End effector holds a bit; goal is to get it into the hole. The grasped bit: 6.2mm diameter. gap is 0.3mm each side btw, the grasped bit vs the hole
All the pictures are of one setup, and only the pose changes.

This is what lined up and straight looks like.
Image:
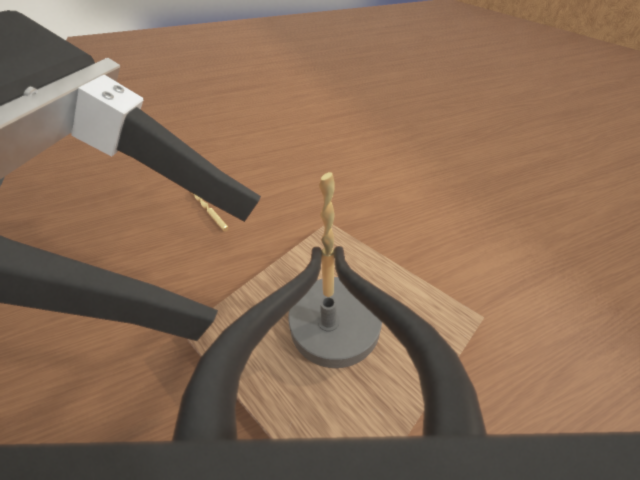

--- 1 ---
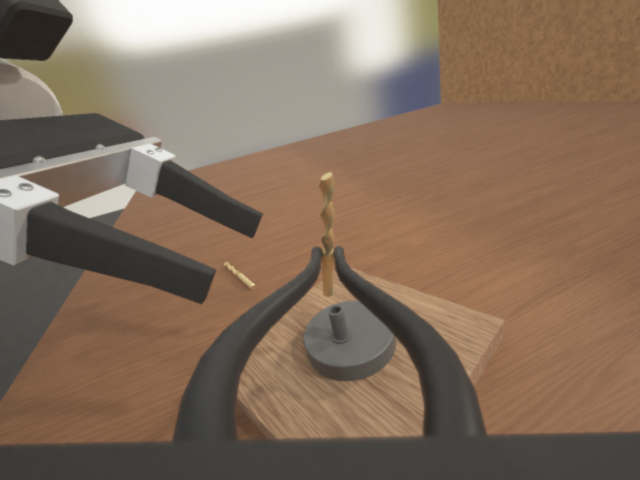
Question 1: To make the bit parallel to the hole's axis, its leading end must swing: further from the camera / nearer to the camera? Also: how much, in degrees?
20° nearer
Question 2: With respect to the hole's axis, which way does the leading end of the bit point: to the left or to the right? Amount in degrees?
7° left
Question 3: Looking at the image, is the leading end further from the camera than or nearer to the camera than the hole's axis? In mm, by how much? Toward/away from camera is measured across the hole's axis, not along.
9 mm nearer
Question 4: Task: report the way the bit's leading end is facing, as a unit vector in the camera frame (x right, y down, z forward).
[0.00, 0.70, 0.72]

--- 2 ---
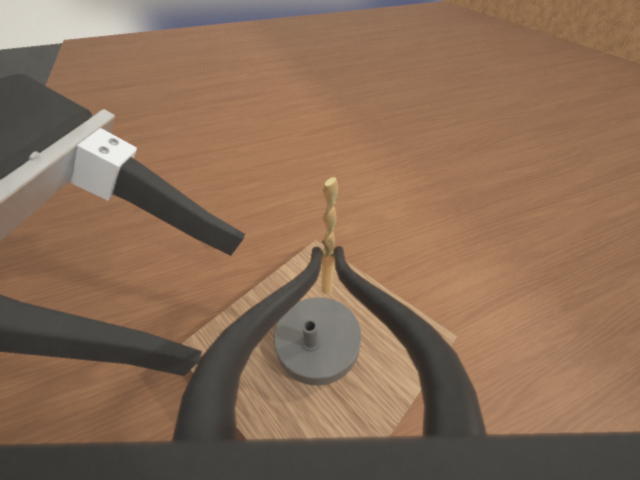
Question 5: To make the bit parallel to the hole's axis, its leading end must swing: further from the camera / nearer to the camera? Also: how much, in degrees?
3° nearer
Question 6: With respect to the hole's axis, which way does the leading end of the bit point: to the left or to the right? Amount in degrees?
1° left
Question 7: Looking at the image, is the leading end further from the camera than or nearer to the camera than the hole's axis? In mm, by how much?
4 mm further
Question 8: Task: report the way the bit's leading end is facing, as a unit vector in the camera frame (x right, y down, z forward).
[-0.03, 0.65, 0.76]

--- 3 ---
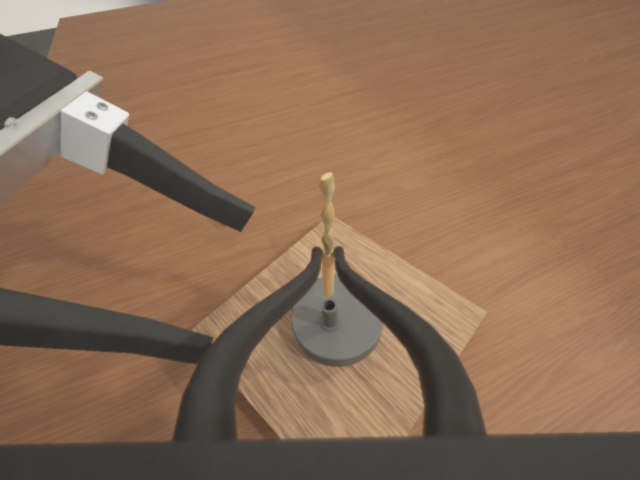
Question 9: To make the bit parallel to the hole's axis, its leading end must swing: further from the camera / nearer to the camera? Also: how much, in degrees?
5° further
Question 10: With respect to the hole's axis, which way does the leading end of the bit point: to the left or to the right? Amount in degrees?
3° left
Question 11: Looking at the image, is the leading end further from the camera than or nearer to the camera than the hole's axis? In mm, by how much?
1 mm further
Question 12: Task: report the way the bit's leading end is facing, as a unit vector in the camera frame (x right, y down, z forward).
[0.00, 0.70, 0.72]

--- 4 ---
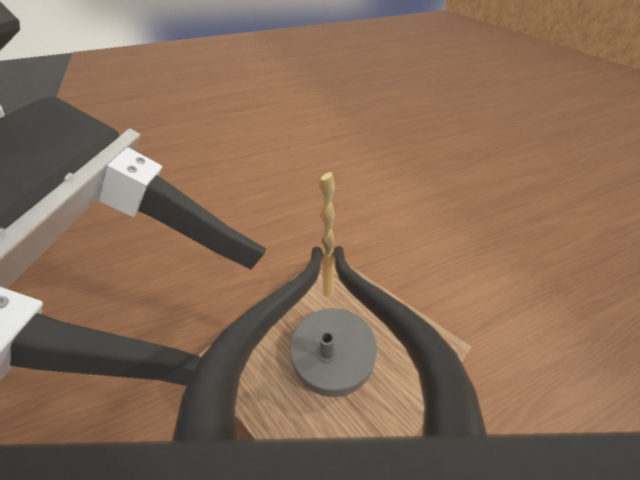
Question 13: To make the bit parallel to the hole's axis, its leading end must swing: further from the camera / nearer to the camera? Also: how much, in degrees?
0°
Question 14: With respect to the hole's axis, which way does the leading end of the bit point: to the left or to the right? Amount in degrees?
0°
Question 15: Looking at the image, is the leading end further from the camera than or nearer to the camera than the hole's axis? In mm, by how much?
6 mm further
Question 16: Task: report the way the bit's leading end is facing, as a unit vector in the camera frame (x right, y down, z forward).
[0.00, 0.70, 0.72]

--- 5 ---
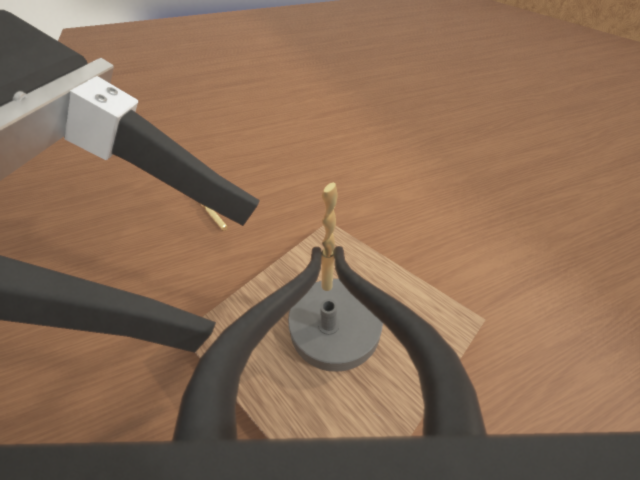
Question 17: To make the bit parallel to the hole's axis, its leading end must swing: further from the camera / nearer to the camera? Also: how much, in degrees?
7° nearer
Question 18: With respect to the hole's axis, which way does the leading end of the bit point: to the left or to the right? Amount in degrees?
1° left
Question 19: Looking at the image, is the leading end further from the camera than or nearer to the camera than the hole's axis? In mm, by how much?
7 mm further
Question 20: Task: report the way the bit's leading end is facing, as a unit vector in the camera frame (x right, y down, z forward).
[-0.02, 0.59, 0.80]
